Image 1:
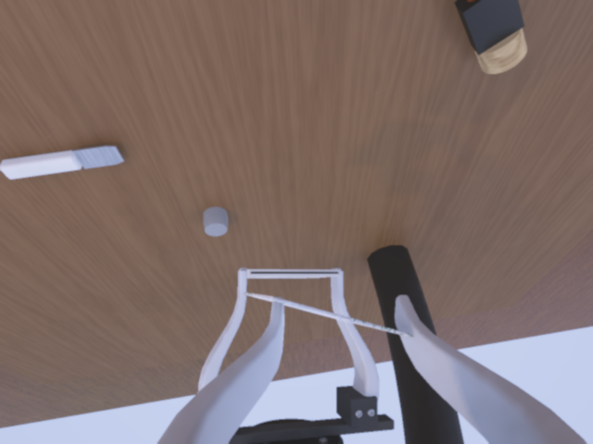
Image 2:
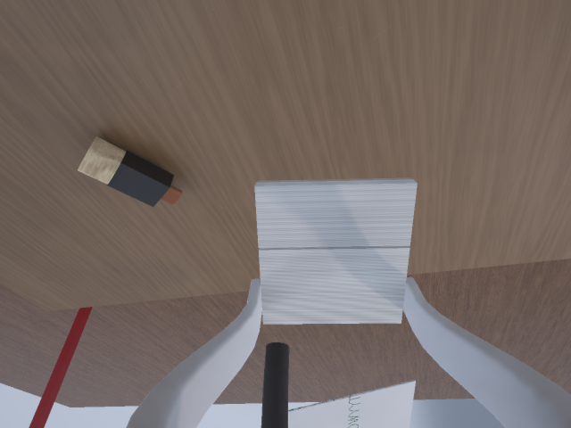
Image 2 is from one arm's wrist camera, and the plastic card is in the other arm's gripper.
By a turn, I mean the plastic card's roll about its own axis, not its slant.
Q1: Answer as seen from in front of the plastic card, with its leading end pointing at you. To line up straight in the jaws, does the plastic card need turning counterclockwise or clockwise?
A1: Clockwise
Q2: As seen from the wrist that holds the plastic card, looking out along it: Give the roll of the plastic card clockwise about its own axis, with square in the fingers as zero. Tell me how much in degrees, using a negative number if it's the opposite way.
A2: +16
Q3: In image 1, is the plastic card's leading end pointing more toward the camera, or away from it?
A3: Away
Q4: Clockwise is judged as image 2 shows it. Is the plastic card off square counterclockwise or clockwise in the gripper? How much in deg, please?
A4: Counterclockwise, 16 deg
